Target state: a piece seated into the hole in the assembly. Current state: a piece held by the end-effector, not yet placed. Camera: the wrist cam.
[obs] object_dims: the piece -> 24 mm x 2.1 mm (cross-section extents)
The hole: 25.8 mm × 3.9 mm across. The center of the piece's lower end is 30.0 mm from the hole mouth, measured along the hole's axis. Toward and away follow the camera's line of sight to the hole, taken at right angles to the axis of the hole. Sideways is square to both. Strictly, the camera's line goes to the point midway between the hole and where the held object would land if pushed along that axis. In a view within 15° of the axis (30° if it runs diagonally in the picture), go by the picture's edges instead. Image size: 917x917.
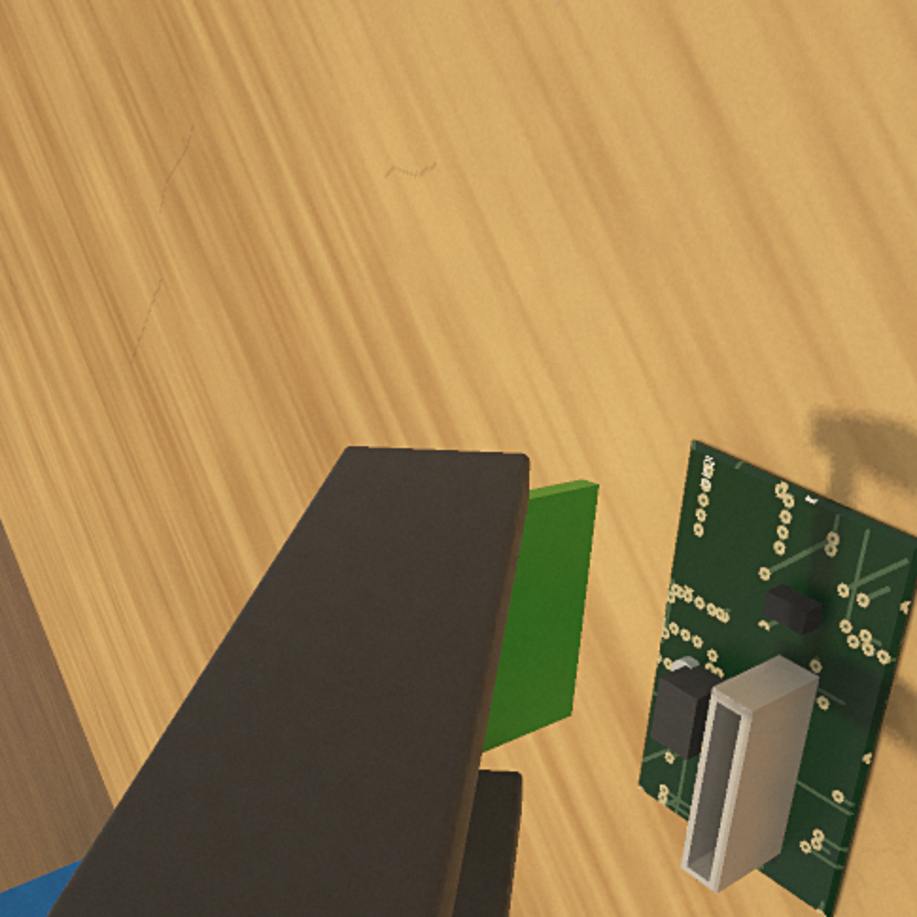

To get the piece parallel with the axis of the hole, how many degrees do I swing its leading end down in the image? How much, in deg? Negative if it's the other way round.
-1
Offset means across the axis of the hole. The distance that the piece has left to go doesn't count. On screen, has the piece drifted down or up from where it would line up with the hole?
Up
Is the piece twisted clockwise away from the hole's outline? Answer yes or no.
No
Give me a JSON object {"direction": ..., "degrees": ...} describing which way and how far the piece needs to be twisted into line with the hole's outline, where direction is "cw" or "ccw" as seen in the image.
{"direction": "cw", "degrees": 6}
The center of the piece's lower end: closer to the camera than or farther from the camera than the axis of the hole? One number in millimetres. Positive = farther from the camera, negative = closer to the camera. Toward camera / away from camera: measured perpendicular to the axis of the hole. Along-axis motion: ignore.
-27.6
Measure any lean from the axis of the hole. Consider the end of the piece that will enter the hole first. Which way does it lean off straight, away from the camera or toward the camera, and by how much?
Away from the camera, 9°
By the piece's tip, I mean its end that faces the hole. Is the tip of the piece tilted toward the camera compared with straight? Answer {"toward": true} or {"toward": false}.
{"toward": false}
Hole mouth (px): (712, 794)
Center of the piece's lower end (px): (578, 599)
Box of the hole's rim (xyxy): [686, 701, 741, 882]
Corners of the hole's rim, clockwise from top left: (716, 701), (741, 716), (709, 882), (686, 866)
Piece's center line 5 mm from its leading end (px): (545, 610)
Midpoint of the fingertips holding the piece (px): (438, 636)
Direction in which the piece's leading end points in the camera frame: [0.64, -0.17, 0.75]
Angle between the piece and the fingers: 38°
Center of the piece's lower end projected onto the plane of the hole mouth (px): (767, 528)
